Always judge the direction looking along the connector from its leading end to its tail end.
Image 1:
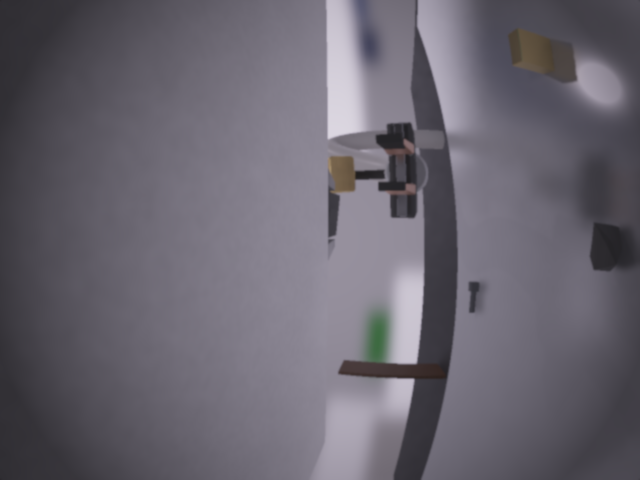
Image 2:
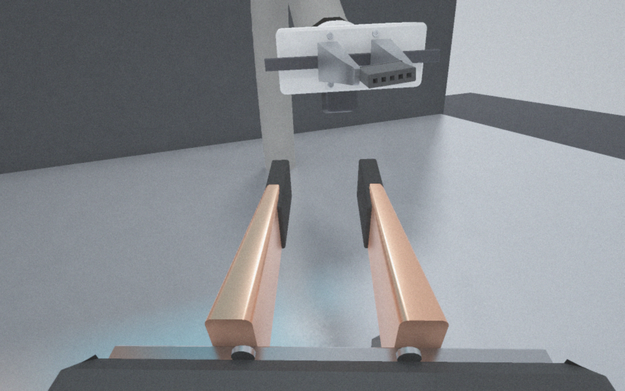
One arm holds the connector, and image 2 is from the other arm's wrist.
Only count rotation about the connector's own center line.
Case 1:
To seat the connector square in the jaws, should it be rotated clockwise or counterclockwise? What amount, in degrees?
6 degrees clockwise

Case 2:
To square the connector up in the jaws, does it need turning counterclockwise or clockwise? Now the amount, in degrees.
6 degrees clockwise
